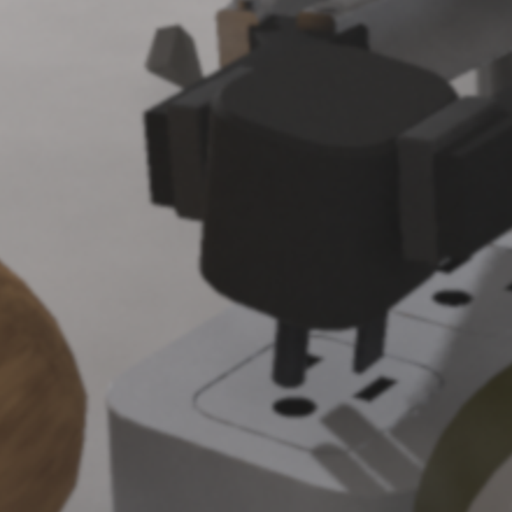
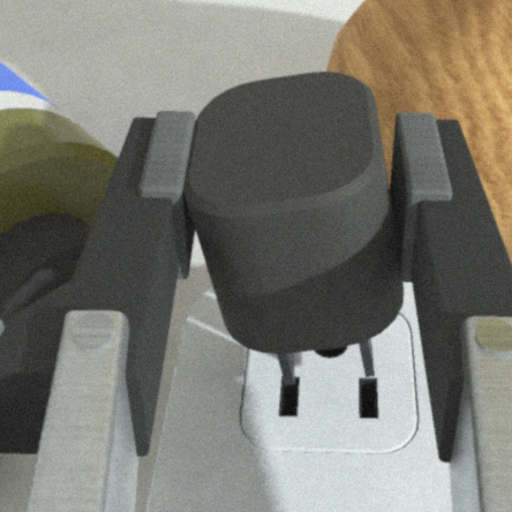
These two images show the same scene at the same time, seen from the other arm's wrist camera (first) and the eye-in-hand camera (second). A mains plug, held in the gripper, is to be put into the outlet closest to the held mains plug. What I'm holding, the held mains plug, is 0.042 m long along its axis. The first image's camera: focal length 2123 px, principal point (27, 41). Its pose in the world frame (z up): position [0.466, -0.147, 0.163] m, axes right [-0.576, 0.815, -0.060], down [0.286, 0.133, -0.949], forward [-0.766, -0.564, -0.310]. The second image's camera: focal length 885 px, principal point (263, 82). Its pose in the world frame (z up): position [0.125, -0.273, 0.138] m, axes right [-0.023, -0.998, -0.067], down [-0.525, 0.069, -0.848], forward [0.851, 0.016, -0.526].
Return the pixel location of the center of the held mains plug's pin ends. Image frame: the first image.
(310, 364)

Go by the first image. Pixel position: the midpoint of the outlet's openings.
(318, 391)

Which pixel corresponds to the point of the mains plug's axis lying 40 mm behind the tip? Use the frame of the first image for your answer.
(335, 108)

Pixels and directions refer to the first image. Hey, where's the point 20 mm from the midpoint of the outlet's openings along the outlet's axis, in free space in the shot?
(315, 262)

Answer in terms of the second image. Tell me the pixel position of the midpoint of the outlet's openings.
(329, 371)

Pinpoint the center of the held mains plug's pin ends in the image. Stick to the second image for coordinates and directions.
(328, 342)

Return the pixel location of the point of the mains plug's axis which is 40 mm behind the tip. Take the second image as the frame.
(284, 145)

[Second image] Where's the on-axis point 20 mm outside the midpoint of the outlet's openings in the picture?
(325, 283)

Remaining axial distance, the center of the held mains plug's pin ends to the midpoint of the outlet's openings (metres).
0.0049 m

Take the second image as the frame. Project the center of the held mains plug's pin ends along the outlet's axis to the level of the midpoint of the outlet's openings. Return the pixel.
(329, 362)

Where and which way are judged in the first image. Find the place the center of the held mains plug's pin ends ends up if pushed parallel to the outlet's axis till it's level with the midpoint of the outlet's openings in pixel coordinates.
(310, 395)

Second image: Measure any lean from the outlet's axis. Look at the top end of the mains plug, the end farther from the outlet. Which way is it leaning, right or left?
Left

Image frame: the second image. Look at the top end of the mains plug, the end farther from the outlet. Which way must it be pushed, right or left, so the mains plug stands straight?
Right

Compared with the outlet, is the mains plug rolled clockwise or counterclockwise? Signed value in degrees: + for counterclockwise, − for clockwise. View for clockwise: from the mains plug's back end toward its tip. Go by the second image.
3

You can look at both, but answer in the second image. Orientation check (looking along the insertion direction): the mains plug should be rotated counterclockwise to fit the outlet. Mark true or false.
False

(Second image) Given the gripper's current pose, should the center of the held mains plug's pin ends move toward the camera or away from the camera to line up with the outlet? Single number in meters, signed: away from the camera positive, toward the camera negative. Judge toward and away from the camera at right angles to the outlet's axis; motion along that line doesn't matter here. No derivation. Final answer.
-0.0018

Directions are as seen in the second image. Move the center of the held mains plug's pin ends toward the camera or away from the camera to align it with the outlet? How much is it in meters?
Toward, 0.0018 m

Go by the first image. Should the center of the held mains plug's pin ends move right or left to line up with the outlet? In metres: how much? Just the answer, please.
Right, 0.0011 m

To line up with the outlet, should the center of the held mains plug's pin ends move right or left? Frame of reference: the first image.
Right
